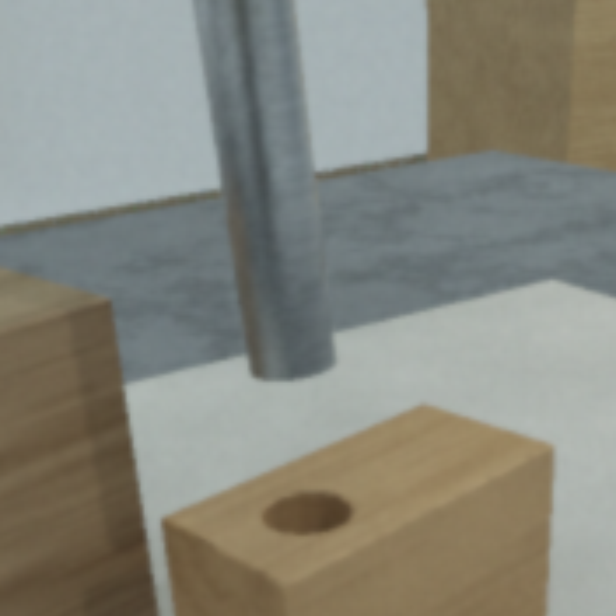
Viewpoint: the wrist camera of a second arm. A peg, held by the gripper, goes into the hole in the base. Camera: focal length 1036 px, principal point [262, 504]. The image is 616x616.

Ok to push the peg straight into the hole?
No. Swing the peg's rear end 3.4° right and 2.1° towards the camera, pivoting on its leading end. Then push it straight in.
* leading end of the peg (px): [293, 366]
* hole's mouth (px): [307, 511]
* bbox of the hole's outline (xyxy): [262, 490, 351, 533]
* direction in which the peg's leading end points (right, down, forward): [0.14, 0.90, 0.42]
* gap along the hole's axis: 2.2 cm
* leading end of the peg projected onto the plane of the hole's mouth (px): [303, 511]
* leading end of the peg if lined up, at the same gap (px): [296, 366]
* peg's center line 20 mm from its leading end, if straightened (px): [282, 218]
